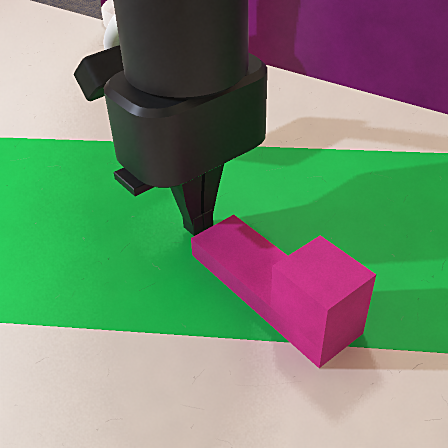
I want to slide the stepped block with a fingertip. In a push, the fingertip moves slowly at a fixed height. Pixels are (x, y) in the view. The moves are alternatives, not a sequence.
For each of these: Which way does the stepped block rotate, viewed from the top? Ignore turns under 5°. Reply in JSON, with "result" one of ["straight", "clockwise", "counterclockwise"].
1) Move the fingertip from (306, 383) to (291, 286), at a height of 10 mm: {"result": "counterclockwise"}
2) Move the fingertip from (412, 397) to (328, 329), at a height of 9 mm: {"result": "straight"}
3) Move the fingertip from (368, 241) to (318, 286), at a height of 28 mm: {"result": "clockwise"}
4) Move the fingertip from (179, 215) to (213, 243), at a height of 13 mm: {"result": "straight"}
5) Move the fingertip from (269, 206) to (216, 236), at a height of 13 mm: {"result": "counterclockwise"}
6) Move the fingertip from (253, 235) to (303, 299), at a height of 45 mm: {"result": "counterclockwise"}
